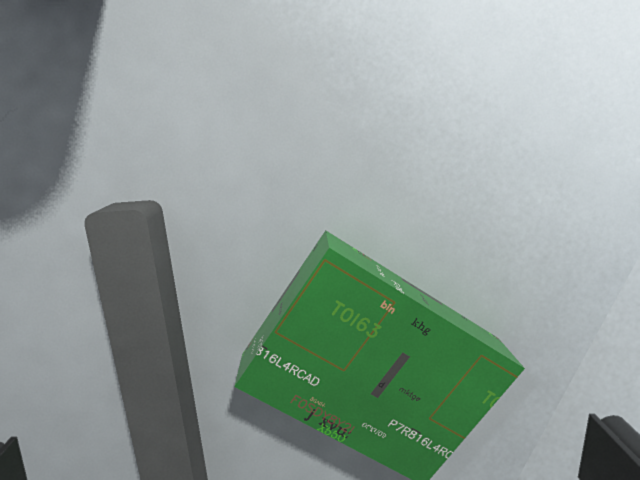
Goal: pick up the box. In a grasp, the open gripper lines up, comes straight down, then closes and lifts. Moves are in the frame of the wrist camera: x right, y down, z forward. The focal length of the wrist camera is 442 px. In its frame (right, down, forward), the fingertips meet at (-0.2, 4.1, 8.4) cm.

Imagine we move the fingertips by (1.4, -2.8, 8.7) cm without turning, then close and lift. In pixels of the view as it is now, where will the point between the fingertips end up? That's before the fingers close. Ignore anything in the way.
(351, 273)

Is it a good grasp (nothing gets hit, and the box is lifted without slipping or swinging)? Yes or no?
No
